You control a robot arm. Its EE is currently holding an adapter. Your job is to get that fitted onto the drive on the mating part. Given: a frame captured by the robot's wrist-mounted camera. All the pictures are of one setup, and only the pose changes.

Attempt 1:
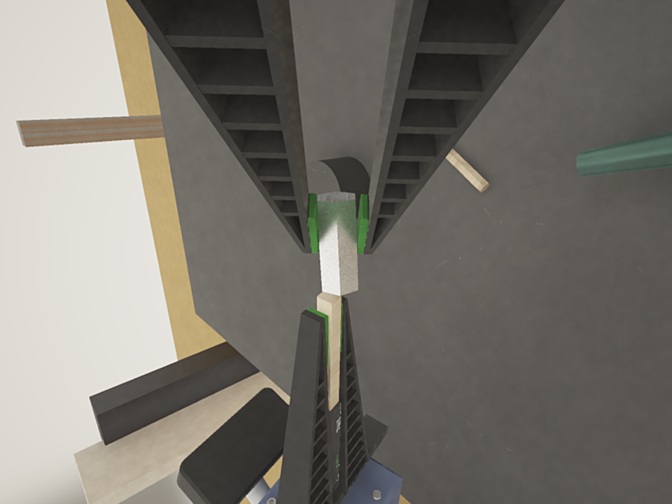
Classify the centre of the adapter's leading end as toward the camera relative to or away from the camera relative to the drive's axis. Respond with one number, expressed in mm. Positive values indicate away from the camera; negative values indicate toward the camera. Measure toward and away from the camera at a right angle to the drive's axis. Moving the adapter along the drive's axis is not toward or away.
-2.3

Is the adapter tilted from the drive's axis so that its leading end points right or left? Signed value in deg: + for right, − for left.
4

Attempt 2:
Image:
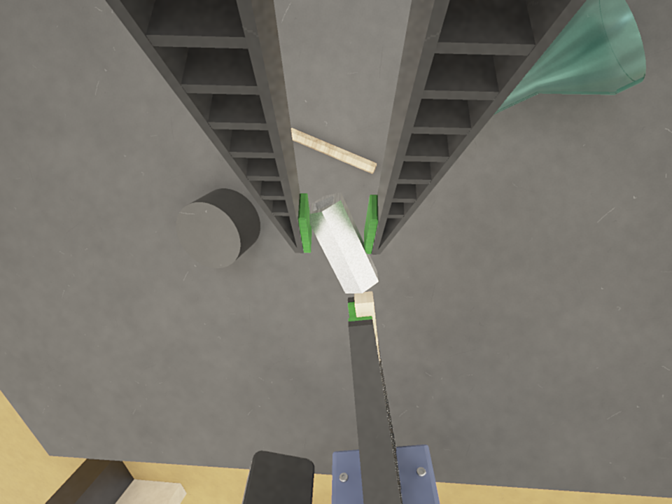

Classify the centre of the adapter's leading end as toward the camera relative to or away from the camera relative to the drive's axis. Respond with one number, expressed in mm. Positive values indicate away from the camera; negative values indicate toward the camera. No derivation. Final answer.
0.2

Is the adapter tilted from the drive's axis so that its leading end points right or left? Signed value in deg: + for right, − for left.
17

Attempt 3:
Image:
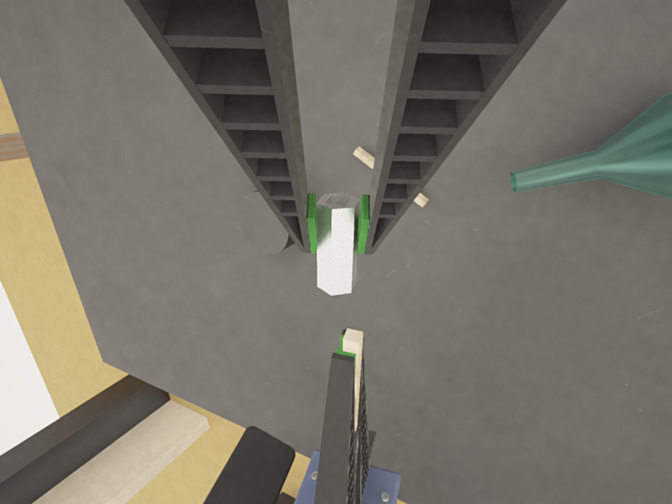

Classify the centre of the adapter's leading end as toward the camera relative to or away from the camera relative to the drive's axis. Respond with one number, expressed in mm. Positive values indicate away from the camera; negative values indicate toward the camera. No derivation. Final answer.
-3.1

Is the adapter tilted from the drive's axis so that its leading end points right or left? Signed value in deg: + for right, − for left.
0

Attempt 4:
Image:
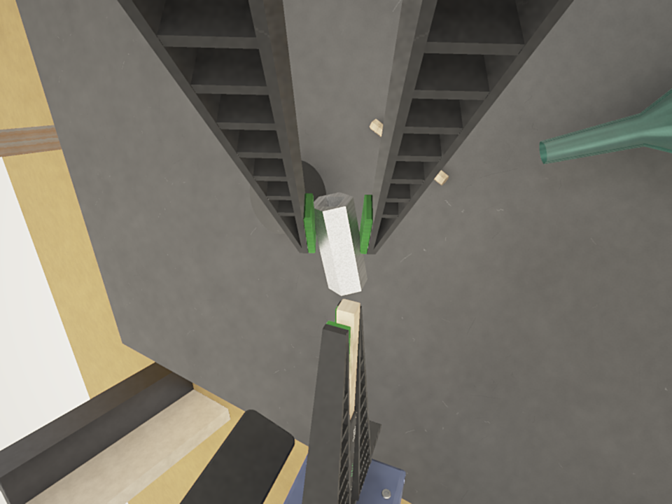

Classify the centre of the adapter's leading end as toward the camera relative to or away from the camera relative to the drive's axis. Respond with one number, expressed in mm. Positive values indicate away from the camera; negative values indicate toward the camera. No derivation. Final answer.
4.5

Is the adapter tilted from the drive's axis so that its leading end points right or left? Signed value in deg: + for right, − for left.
11

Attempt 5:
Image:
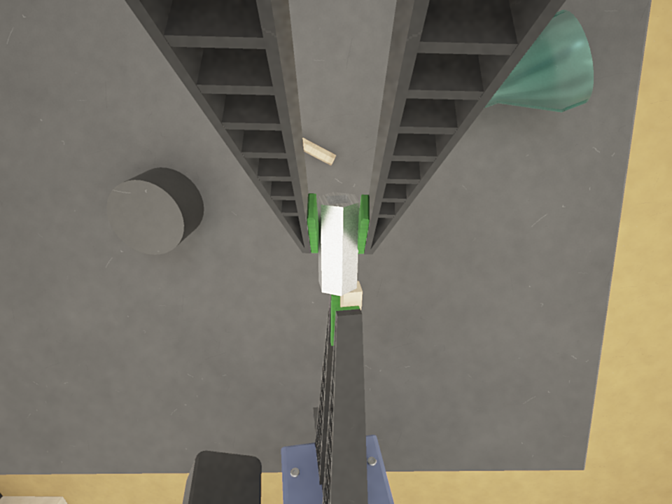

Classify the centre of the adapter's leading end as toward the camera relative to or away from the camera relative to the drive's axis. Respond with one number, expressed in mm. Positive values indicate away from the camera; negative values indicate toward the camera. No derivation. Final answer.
0.0

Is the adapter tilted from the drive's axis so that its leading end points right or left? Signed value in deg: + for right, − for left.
1

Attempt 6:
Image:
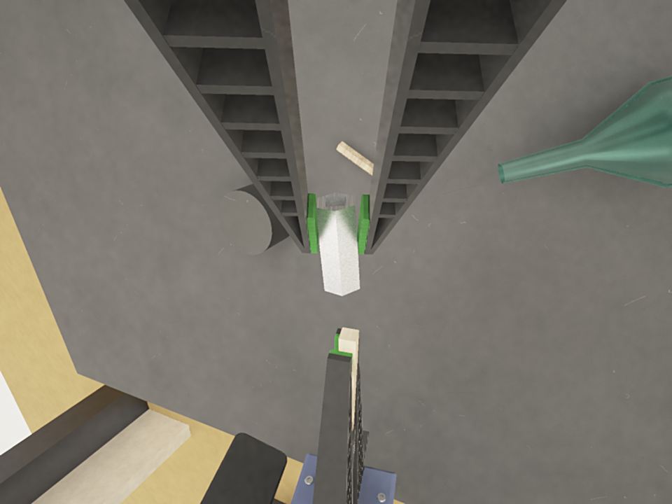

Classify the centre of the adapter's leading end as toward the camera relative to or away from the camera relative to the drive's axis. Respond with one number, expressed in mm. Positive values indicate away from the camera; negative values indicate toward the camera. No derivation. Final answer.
1.4

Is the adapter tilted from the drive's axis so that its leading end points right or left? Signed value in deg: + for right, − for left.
5

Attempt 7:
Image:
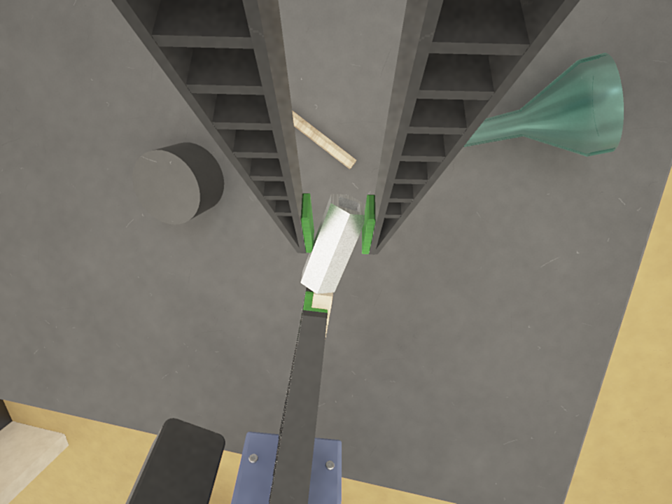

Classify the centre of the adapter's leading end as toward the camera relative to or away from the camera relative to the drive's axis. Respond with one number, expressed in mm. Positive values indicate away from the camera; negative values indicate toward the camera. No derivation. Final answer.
-0.2

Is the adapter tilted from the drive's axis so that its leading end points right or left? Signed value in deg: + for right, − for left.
-11

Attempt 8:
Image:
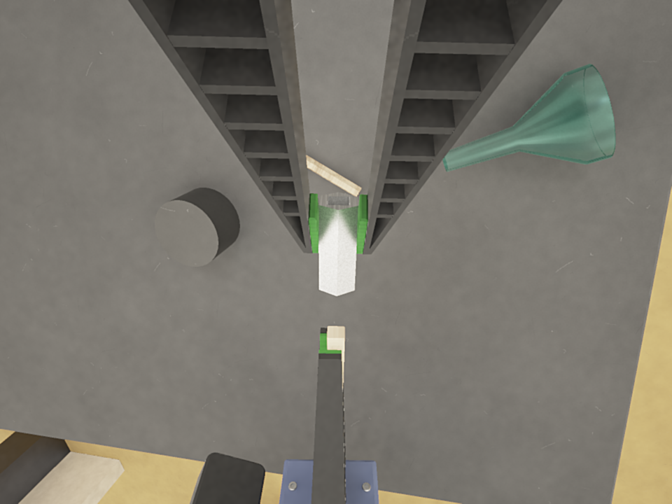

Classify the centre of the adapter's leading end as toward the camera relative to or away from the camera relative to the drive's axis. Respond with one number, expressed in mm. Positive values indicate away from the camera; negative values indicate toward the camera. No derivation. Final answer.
0.0

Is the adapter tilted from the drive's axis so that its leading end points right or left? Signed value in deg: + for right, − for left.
0
